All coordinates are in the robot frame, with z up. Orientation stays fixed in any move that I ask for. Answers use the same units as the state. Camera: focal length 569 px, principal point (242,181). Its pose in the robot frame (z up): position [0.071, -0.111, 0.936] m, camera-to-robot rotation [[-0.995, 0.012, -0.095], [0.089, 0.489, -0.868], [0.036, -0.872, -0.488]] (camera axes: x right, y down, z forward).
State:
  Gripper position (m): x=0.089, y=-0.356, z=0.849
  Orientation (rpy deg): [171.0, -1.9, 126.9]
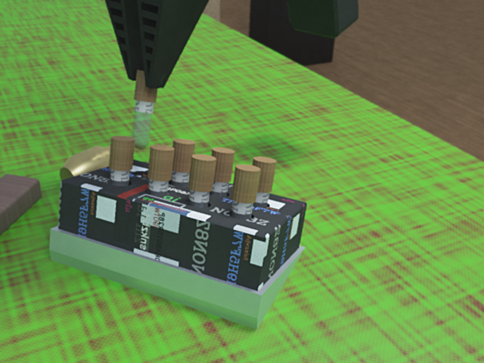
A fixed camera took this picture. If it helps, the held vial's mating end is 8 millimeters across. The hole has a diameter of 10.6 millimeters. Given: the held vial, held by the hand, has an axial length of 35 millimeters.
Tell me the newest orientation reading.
[171.0, -1.9, 126.9]
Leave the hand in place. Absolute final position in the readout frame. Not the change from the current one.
x=0.089, y=-0.356, z=0.849
